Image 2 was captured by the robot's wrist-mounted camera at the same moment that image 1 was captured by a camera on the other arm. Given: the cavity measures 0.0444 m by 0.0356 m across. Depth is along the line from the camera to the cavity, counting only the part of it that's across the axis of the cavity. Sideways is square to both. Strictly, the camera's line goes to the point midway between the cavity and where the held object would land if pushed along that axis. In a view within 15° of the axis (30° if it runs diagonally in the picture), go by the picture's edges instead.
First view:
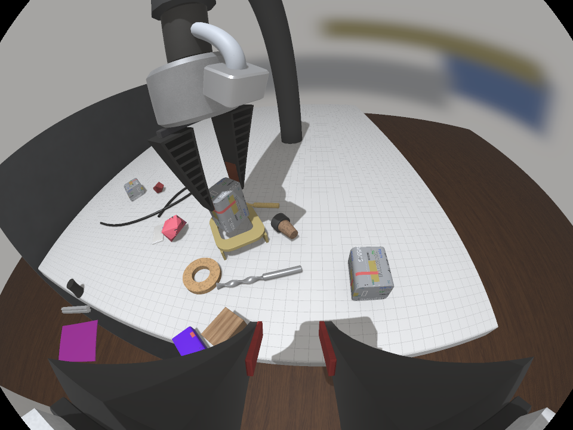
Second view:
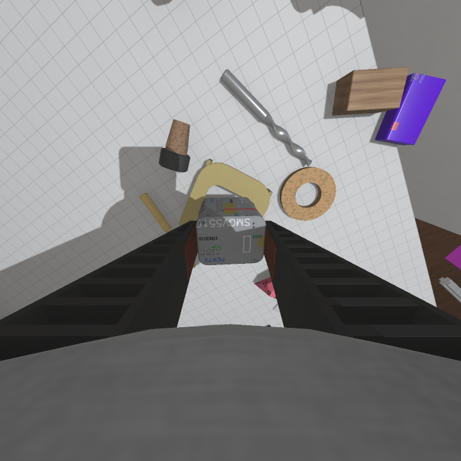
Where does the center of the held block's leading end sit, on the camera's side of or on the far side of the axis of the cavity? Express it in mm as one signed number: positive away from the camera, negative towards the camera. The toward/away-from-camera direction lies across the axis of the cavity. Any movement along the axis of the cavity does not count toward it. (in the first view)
-0.6

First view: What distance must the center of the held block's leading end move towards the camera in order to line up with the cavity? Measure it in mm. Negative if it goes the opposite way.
-0.6

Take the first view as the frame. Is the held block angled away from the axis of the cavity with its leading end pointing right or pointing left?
right

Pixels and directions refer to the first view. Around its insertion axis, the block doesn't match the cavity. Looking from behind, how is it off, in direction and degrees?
Counter-clockwise by 26°

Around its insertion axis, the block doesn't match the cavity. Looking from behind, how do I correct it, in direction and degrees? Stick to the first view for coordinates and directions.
Clockwise by 26°
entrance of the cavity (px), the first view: (234, 226)
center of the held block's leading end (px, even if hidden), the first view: (232, 219)
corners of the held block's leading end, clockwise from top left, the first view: (215, 224), (235, 206), (250, 213), (229, 233)
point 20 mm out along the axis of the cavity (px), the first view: (230, 214)
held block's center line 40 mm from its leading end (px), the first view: (222, 195)
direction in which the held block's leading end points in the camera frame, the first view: [0.10, 0.70, 0.71]
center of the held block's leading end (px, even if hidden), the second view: (226, 215)
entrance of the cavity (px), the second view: (226, 211)
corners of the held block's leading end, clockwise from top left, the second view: (202, 198), (250, 197), (248, 231), (204, 232)
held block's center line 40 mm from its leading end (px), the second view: (230, 235)
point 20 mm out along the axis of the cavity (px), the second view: (226, 219)
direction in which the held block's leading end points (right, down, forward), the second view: [-0.08, -0.36, 0.93]
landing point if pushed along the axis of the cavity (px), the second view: (226, 210)
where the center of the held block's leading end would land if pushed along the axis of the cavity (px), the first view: (234, 226)

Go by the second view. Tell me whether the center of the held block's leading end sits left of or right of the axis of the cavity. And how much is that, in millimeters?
0.0 mm

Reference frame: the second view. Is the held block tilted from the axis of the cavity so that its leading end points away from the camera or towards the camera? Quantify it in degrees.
away, 2°
